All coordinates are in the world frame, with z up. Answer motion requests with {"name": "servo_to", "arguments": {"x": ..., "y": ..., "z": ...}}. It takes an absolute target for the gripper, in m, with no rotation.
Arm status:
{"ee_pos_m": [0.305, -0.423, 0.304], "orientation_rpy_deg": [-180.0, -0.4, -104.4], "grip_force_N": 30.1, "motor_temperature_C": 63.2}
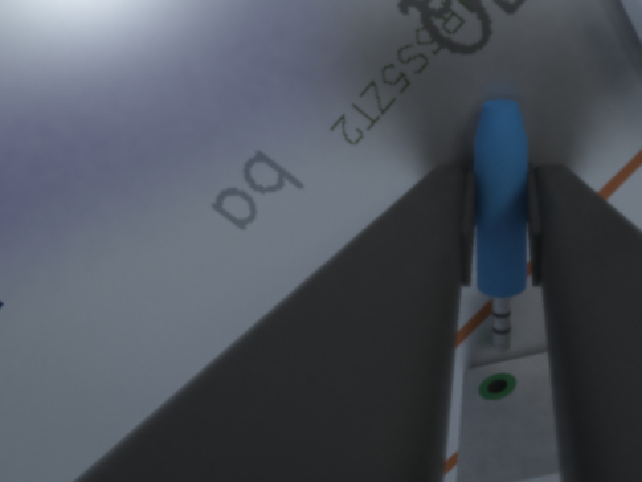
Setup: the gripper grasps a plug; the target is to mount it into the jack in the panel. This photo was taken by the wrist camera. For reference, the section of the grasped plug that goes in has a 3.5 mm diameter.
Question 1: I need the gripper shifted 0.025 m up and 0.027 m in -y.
{"name": "servo_to", "arguments": {"x": 0.305, "y": -0.450, "z": 0.329}}
